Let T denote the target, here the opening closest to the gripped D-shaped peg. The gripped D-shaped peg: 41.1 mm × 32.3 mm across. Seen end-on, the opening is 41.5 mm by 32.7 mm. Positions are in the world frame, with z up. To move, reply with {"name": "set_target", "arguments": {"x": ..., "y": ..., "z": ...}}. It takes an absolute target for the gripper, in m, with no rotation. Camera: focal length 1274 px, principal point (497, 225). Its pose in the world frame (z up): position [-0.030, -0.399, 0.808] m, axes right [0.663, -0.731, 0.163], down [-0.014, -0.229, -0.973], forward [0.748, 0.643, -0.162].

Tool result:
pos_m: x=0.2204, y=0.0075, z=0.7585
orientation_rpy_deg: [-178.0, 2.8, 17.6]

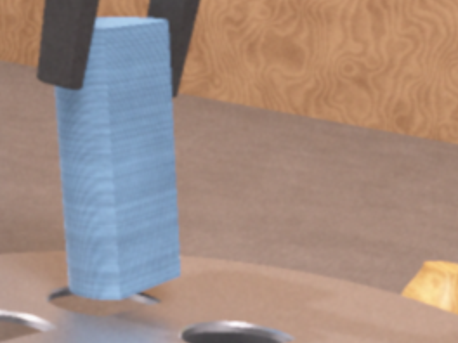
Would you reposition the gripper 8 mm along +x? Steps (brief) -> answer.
Now at x=0.2204, y=0.0075, z=0.7585
Move by x=0.0080, y=0.0000, z=0.0000
x: 0.2204 + 0.0080 = 0.2284
y: 0.0075 + 0.0000 = 0.0075
z: 0.7585 + 0.0000 = 0.7585
Answer: {"name": "set_target", "arguments": {"x": 0.2284, "y": 0.0075, "z": 0.7585}}
